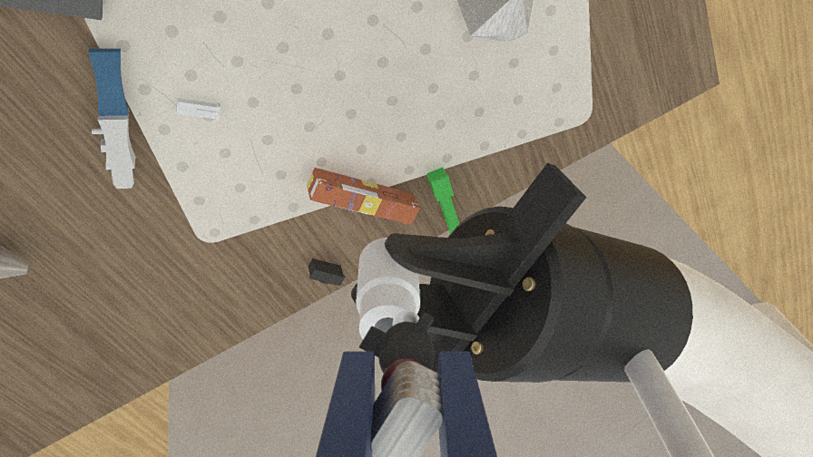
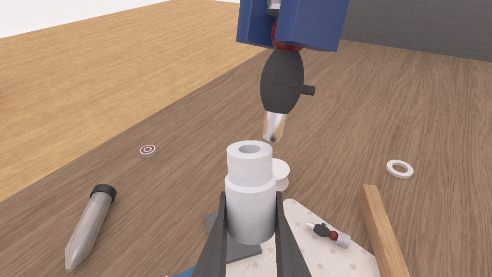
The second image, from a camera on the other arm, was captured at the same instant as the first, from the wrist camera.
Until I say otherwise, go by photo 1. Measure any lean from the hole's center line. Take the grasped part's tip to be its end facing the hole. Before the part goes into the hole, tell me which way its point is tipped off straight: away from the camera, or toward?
Away
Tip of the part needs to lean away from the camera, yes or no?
No
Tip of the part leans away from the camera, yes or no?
Yes
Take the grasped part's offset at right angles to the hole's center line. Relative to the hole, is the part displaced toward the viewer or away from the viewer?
Toward the viewer
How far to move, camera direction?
6.5 mm away from the camera.
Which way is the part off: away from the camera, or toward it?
toward
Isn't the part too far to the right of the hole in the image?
Yes
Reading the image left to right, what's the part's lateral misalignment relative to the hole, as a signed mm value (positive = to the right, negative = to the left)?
+5.7 mm
